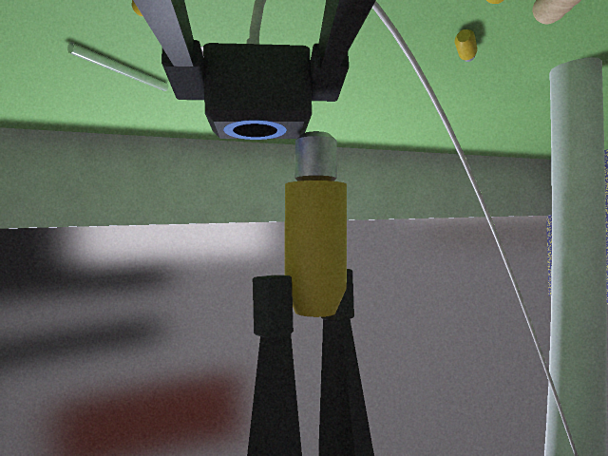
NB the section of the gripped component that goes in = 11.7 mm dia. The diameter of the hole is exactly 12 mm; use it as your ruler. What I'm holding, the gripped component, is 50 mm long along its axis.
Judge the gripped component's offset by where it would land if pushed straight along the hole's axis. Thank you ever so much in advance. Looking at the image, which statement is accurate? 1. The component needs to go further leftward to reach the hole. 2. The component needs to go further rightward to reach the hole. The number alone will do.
1

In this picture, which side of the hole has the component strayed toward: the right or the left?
It has strayed toward the right.

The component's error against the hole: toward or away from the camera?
Away

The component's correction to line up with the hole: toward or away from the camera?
Toward

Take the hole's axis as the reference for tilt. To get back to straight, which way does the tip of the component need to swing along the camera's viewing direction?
Away from the camera

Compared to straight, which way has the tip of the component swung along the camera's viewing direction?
Toward the camera

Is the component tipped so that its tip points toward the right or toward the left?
Its tip points toward the right.
